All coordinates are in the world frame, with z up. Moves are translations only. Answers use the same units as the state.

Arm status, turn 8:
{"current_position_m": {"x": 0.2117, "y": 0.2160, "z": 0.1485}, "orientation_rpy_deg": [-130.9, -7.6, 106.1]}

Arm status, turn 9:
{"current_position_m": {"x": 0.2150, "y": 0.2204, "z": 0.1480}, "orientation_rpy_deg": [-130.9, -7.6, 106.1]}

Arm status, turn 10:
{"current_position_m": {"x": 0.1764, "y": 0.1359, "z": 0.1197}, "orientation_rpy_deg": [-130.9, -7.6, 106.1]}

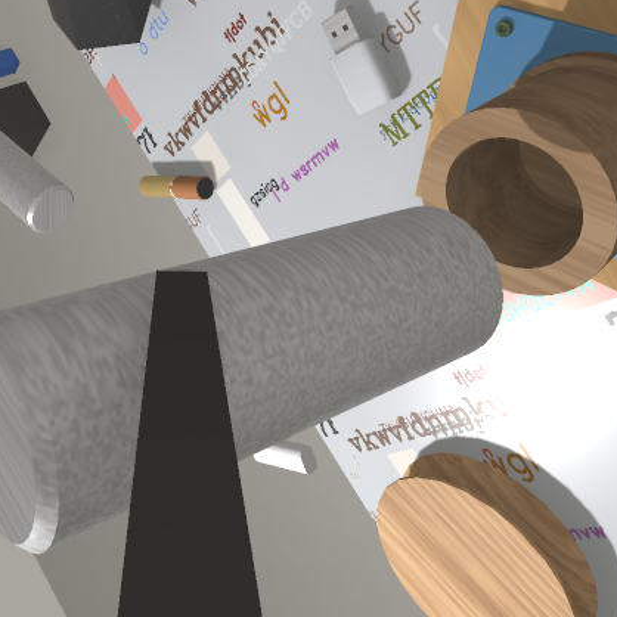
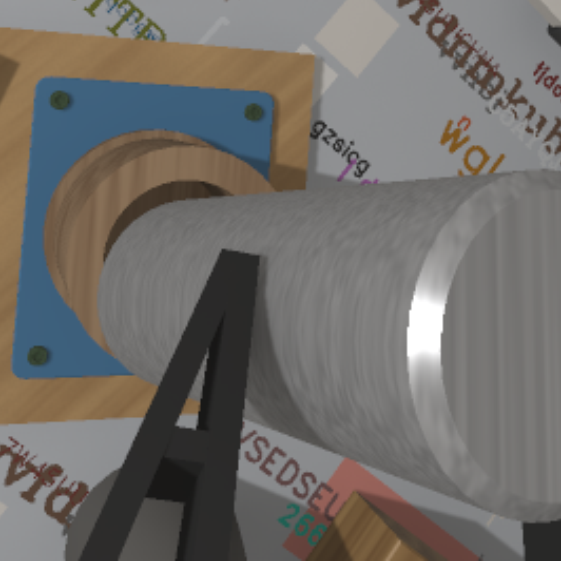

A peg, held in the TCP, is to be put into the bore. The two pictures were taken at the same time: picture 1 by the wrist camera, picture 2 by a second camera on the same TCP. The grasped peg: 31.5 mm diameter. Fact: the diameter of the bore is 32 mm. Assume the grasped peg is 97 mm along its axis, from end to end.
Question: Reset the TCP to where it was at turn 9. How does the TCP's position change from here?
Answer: {"x": 0.0386, "y": 0.0845, "z": 0.0283}

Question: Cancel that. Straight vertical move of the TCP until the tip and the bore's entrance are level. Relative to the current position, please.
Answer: {"x": 0.0000, "y": 0.0000, "z": -0.0304}
